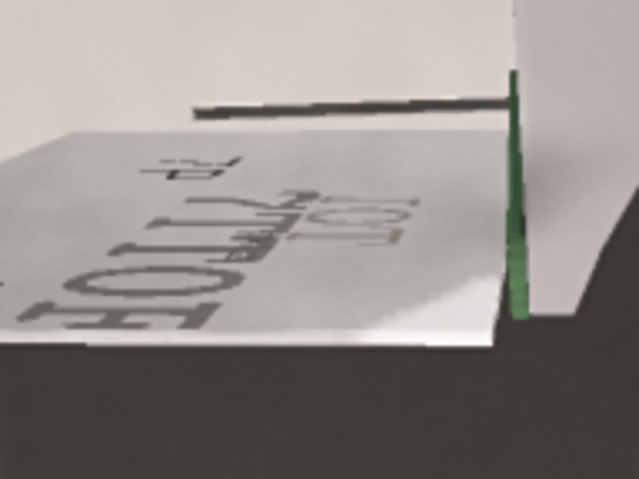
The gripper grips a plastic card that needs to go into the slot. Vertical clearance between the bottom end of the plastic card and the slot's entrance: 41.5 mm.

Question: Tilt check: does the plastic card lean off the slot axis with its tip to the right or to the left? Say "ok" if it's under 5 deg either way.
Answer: ok

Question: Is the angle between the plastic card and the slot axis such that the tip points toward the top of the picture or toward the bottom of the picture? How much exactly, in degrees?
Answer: 2.1 deg down

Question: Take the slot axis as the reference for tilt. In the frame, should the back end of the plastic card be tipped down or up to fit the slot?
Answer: down

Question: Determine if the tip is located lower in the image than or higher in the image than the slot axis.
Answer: Higher

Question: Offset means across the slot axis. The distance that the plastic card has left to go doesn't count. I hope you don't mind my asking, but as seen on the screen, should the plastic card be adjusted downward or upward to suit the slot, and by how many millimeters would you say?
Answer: Downward, 3.5 mm

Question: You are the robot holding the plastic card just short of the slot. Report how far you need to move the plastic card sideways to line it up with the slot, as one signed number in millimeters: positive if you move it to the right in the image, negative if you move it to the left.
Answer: +5.1 mm

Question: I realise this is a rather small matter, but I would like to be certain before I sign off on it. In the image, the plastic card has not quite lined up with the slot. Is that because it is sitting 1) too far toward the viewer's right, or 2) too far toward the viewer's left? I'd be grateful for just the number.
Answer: 2

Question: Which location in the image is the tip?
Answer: (300, 134)

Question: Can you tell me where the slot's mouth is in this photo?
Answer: (378, 108)

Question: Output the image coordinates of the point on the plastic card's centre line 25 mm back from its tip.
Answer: (256, 169)

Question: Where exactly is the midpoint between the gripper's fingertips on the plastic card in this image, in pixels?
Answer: (196, 242)

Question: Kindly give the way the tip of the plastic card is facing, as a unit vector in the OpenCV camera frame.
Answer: [0.04, -0.41, 0.91]

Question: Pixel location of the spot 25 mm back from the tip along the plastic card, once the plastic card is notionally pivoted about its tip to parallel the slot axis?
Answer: (264, 178)

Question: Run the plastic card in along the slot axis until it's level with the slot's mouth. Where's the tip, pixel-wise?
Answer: (342, 83)

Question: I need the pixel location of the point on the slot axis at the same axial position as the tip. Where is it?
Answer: (344, 164)
